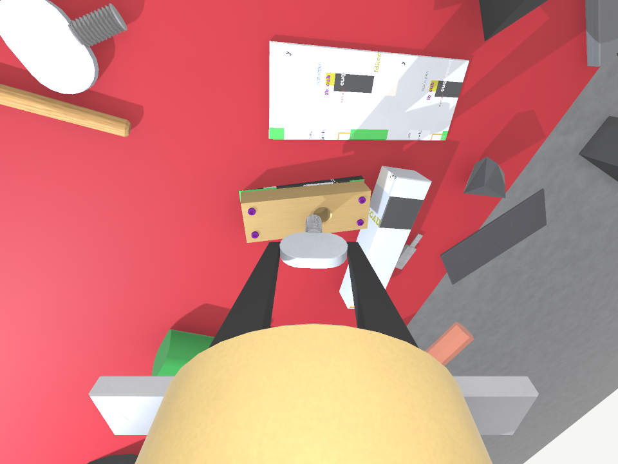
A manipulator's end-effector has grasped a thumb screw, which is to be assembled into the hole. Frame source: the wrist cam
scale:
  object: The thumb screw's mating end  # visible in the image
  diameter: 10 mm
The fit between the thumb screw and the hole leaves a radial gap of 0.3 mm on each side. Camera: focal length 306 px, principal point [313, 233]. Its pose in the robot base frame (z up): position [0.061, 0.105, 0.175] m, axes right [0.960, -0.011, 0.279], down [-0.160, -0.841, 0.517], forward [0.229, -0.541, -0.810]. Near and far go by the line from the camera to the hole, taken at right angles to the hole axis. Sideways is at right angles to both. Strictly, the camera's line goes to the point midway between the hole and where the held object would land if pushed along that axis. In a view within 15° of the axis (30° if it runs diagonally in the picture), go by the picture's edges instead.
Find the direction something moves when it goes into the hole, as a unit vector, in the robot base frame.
[0.08, 0.00, -1.00]
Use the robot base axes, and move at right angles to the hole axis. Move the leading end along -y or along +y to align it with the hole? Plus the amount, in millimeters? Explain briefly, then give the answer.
Move right ≈ 6.1 mm, along [0.94, 0.34, 0.08]
Move to the far side ≈ 0.8 mm, along [0.34, -0.94, 0.03]
y: 6.1 × 0.34 + 0.8 × -0.94 = 1.3 mm
Answer: 1.3 mm +y
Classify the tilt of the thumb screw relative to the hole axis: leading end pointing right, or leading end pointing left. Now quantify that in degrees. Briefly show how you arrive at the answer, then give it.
Leading end at [313, 221]
30 mm back along its center line: [313, 248]
If it were straight, that would be at [325, 249]
The difference has a component of 10.2 px left
At about 1.91 px/mm, that's 10.2 / 1.91 = 5.3 mm
Its rear end leans asin(5.3 / 30) = 10° that way, so its leading end points right
Answer: 10 deg right
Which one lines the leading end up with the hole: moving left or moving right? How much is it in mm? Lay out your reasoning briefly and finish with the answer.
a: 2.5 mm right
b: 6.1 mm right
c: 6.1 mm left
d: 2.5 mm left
Leading end at [313, 221], hole at [322, 215]
Gap along the axis ≈ 2.9 mm
Pushed straight in, it lands at [312, 218]
Its miss has a component of 10.0 px left
Scale that way ≈ 1.63 px/mm
Offset = 10.0 / 1.63 = 6.1 mm
Answer: b
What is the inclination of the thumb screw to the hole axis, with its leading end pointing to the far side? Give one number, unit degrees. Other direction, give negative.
+6
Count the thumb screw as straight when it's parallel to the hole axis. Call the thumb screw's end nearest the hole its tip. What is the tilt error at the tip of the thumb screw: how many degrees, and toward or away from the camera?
6° away from the camera
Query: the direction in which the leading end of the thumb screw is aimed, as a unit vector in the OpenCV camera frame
[0.00, -0.52, 0.86]
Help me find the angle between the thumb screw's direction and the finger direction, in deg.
0
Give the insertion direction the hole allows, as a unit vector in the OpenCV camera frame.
[-0.20, -0.53, 0.83]
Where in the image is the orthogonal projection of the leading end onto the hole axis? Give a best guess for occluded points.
[323, 218]
